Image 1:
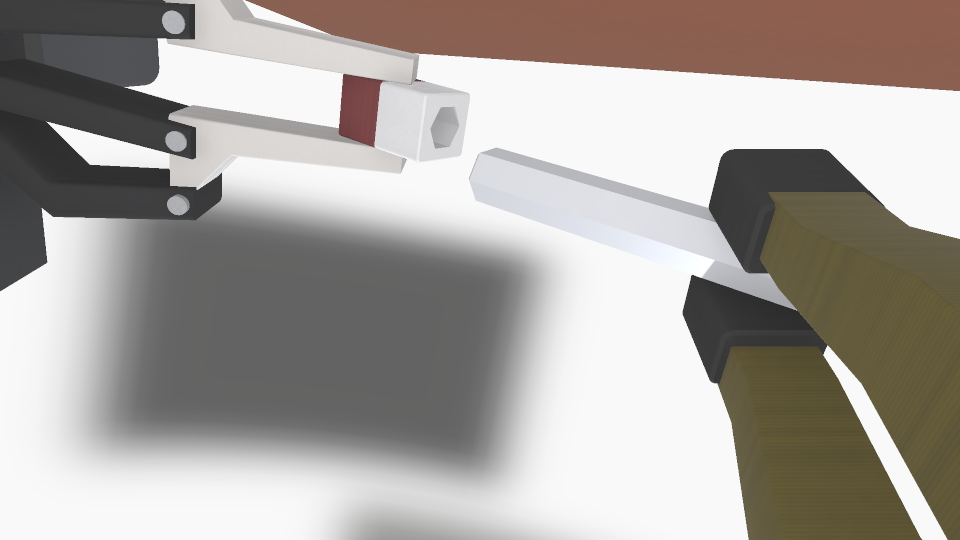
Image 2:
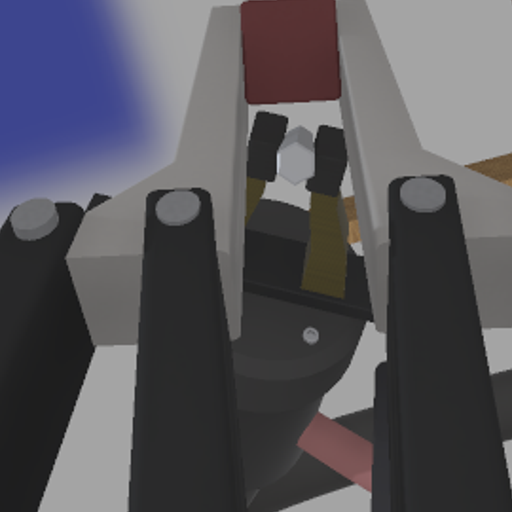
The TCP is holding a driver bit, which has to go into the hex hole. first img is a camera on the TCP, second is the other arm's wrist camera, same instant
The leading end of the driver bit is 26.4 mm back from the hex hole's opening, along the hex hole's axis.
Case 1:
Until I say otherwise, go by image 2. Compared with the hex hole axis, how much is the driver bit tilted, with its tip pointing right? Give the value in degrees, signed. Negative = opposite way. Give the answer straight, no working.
-1
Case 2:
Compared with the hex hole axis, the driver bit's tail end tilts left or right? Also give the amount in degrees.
Right, 1°
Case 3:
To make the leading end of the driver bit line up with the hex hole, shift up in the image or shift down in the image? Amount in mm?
Up, 22 mm
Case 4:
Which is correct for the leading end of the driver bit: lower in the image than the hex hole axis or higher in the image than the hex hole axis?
Lower
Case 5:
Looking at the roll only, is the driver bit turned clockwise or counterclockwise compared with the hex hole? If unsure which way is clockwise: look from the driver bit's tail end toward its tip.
Counterclockwise
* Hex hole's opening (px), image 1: (445, 127)
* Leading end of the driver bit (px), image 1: (483, 173)
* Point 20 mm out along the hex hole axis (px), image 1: (520, 150)
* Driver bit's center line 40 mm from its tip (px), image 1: (710, 244)
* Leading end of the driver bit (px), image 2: (295, 164)
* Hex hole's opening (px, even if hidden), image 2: (291, 58)
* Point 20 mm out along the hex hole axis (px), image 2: (291, 63)
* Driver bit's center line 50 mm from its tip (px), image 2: (298, 146)
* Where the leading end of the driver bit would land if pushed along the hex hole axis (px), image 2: (296, 178)
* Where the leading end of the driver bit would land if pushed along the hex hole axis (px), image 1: (373, 135)
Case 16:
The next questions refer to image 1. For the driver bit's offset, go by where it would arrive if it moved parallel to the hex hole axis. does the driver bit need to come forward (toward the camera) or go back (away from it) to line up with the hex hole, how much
back, 22 mm
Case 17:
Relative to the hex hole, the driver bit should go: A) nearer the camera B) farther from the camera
B
